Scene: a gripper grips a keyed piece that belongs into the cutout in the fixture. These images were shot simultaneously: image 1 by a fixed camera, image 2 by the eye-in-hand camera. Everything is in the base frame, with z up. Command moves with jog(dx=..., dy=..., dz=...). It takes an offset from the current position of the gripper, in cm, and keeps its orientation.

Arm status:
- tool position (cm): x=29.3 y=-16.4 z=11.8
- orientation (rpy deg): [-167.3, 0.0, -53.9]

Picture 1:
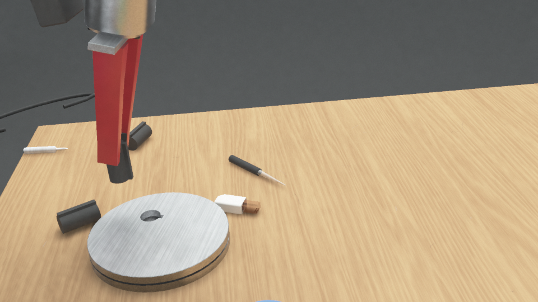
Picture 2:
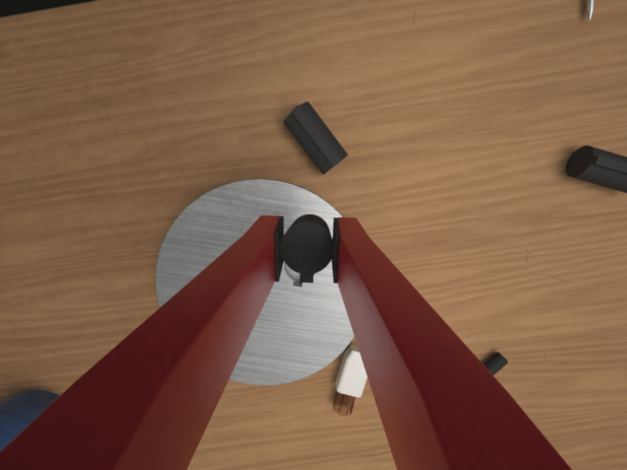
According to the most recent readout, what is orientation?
[-167.3, 0.0, -53.9]

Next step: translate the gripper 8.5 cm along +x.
jog(dx=8.5, dy=0.0, dz=0.0)
